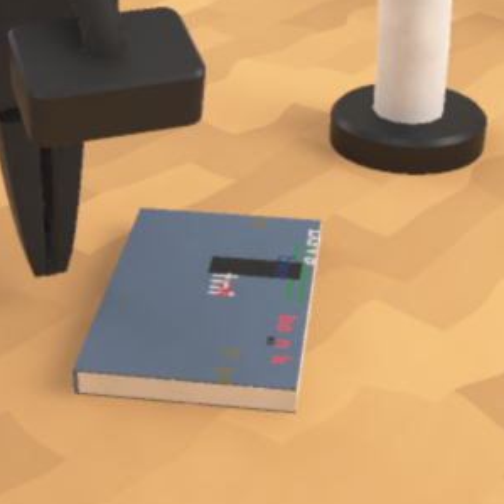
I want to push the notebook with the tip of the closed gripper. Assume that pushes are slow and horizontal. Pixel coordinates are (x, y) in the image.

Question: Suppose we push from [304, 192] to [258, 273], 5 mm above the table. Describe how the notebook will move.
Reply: It slides, and turns clockwise by about 10° (seen from above).
